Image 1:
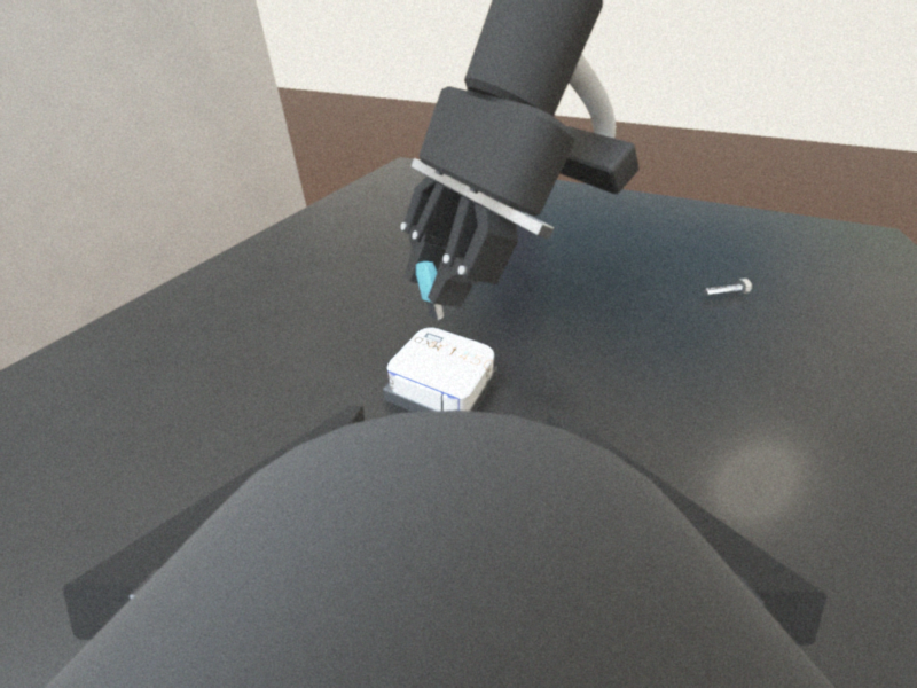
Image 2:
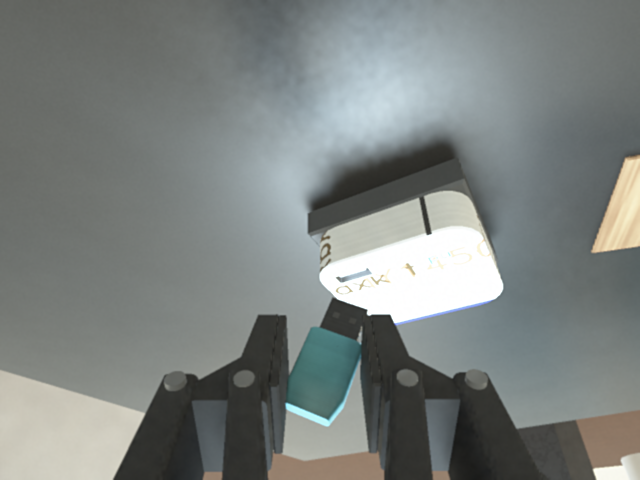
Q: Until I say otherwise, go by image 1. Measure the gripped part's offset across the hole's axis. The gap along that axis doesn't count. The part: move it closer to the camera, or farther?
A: Closer

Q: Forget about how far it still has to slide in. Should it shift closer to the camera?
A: Yes

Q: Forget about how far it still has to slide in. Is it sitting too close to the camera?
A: No

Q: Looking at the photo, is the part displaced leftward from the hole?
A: No

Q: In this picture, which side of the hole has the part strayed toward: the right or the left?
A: It has strayed toward the right.

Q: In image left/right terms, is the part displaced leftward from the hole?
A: No

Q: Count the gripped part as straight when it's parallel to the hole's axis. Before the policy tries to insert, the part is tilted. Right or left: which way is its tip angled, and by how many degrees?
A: Right, 11 degrees

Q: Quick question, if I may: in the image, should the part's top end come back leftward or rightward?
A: It should come back 11° rightward.

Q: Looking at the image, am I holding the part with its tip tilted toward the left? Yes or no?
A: No

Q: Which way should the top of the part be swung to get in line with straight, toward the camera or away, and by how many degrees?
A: Toward the camera, 19°

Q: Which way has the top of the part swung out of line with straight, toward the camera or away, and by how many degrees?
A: Away from the camera, 19°

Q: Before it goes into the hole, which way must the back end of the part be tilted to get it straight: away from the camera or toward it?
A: The back end must be tilted 19° toward the camera.
